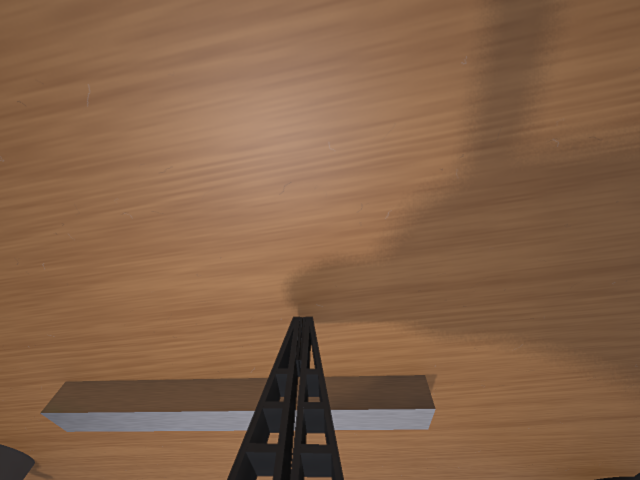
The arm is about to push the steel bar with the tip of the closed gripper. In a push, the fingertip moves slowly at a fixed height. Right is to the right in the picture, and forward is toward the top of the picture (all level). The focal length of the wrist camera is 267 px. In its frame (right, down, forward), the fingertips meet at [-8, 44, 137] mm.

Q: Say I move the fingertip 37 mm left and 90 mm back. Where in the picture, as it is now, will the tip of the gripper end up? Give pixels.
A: [255, 406]

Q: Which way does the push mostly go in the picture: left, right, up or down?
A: down

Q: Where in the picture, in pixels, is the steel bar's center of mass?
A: [239, 404]

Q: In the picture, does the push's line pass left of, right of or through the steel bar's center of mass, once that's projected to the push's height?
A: Right of it

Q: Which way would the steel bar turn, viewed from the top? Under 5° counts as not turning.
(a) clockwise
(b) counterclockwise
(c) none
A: a
